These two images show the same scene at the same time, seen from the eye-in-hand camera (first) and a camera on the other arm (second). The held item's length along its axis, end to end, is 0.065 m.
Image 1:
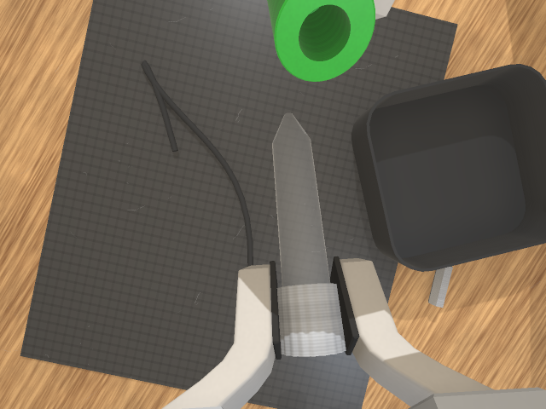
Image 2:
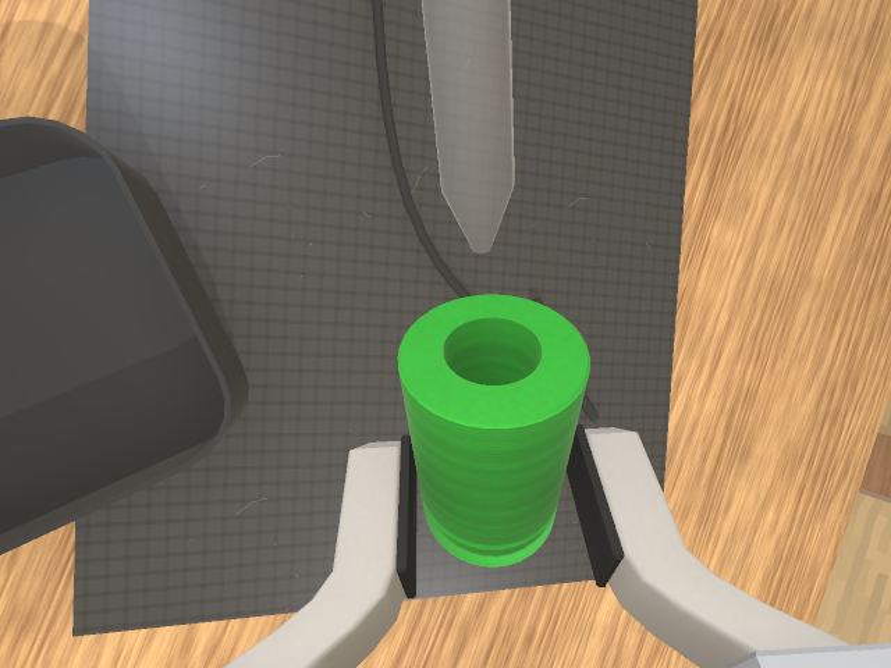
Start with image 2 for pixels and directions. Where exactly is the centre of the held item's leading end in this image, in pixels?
(481, 250)
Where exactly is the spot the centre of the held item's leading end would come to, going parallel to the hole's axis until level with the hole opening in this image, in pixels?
(481, 252)
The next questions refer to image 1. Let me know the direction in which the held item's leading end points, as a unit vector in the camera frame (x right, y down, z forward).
[-0.06, -0.93, 0.37]
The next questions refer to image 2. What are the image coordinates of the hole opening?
(492, 348)
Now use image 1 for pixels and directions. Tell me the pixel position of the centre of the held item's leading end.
(288, 115)
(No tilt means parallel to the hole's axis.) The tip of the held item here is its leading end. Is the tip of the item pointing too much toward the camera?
Yes
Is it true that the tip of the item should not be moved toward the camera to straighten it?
Yes
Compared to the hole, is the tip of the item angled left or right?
Right.
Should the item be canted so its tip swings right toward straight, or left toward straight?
Left
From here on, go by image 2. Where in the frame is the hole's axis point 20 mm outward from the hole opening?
(495, 200)
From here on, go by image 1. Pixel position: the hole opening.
(324, 35)
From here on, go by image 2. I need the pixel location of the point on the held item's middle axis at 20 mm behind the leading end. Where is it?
(473, 119)
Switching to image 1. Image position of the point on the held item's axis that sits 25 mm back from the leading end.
(296, 188)
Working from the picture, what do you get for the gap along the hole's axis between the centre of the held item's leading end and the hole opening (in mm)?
0.4
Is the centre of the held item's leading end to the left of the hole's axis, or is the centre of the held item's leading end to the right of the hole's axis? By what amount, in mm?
14.7 mm left
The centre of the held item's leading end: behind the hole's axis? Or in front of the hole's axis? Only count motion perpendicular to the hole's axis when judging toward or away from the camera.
Behind
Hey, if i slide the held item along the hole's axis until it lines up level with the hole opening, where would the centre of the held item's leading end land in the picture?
(288, 115)
